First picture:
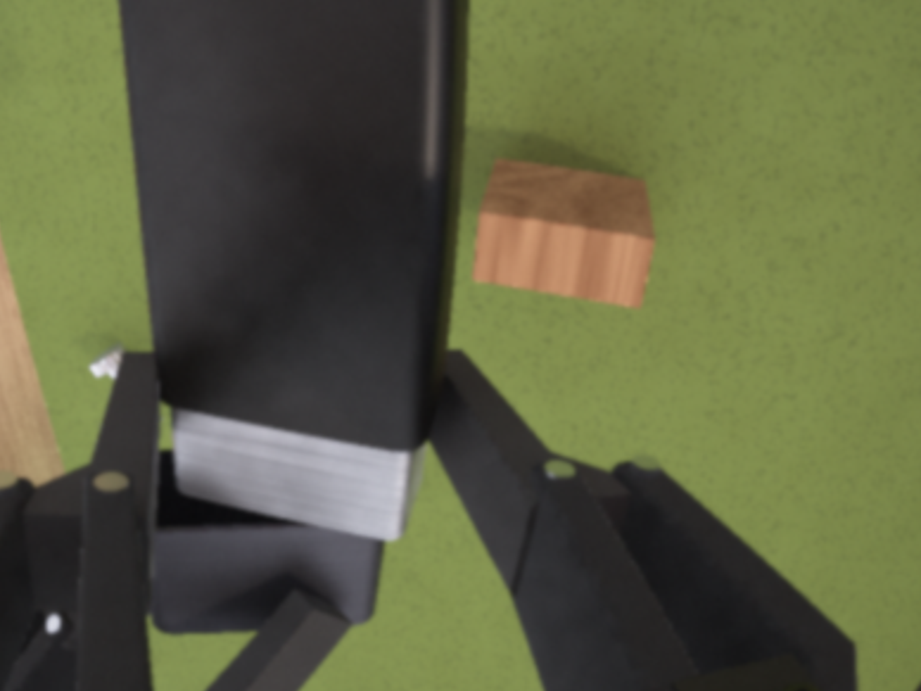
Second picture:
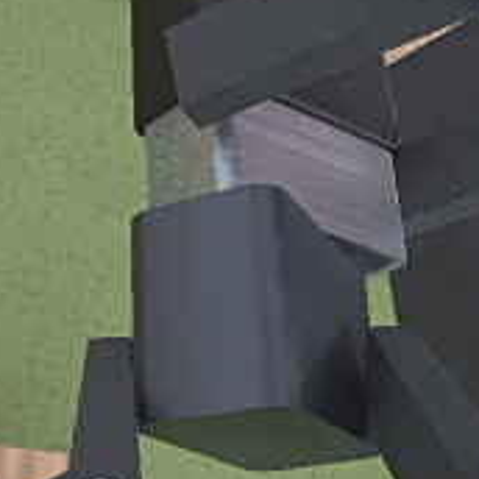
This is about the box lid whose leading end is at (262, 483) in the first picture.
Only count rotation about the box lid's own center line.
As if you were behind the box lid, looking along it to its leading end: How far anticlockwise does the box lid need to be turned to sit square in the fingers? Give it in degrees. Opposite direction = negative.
-30
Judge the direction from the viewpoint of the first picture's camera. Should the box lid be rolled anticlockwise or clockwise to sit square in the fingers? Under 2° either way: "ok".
anticlockwise
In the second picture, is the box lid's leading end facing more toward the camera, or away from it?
away
